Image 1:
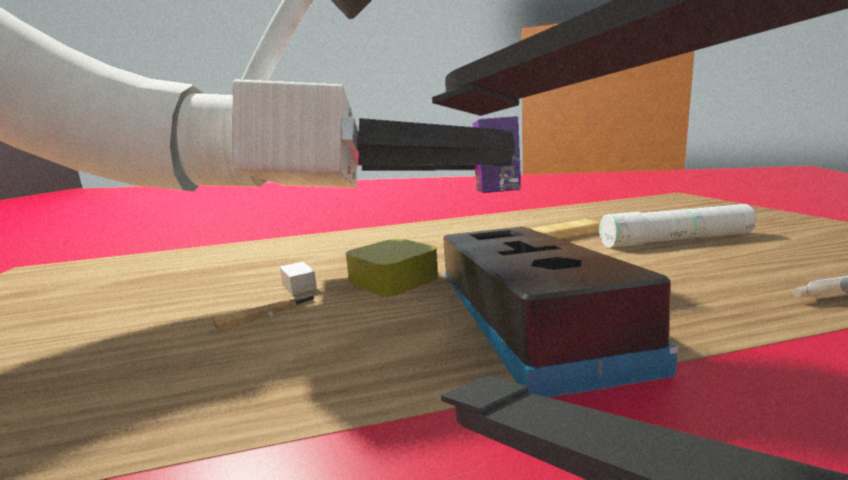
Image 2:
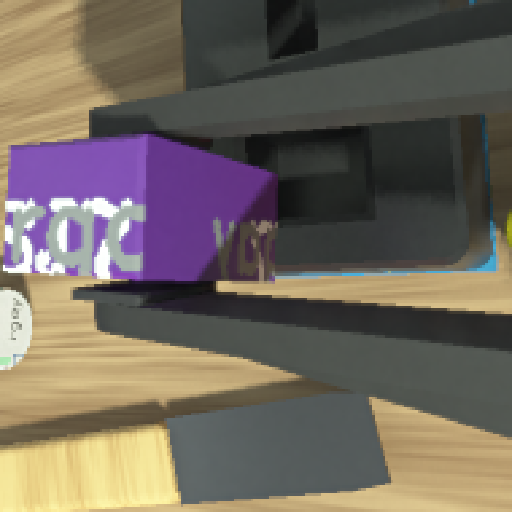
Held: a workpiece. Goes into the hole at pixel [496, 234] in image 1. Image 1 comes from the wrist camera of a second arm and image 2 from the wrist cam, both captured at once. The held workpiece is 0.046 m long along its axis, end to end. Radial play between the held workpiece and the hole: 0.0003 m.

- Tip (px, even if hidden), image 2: (214, 228)
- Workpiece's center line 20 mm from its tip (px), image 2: (159, 220)
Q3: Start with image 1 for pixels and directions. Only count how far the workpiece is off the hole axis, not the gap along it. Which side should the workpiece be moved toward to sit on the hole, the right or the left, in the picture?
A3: left
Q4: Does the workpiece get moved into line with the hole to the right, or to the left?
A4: left
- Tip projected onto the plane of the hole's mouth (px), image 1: (500, 230)
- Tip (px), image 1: (498, 191)
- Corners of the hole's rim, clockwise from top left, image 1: (472, 234), (509, 230), (521, 235), (481, 239)
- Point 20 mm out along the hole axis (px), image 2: (260, 156)
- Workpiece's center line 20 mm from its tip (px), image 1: (496, 160)
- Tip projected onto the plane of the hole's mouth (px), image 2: (269, 236)
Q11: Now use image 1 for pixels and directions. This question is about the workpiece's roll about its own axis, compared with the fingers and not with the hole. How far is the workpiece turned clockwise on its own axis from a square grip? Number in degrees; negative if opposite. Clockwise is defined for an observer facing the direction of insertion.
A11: 0
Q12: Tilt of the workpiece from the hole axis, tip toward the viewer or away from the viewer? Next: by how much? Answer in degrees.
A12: 0°
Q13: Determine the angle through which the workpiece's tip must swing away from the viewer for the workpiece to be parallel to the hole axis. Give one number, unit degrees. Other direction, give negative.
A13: 0
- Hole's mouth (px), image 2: (299, 169)
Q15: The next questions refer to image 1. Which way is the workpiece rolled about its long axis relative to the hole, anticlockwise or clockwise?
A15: Clockwise
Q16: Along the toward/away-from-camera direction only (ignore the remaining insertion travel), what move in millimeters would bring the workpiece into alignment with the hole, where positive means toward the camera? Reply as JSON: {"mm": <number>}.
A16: {"mm": 15.6}
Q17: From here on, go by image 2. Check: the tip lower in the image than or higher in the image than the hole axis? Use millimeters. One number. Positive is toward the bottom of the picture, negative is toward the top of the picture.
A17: +15.7
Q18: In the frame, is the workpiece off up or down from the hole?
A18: down
